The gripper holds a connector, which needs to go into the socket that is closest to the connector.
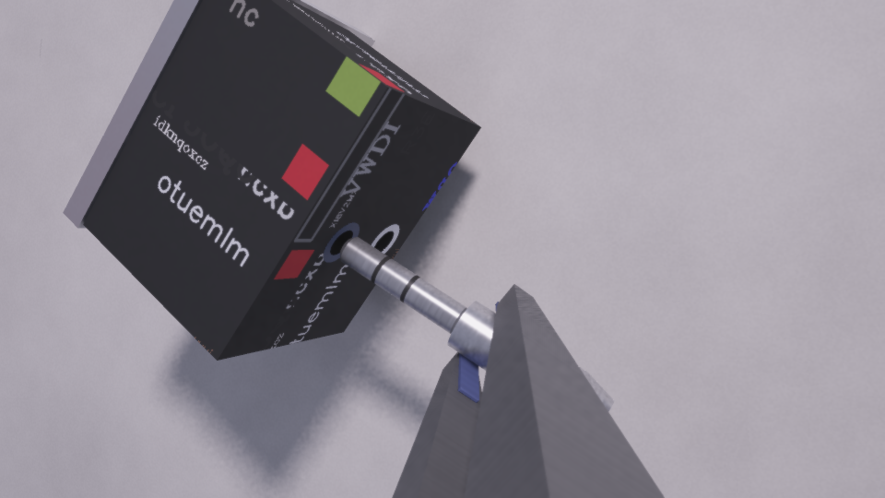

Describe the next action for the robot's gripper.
Tilt the connector's rear end 7° down in the image and 3° towards the camera, pivoting on its tip. Then slide it straight in.
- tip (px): x=346, y=247
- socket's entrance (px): x=341, y=242
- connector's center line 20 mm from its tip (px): x=422, y=297
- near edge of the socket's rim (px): x=336, y=238
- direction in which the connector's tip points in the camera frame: [-0.82, -0.52, 0.24]
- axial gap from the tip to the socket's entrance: 1.6 mm
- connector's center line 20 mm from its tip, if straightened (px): x=414, y=305
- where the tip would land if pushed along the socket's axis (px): x=341, y=242
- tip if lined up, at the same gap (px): x=346, y=247
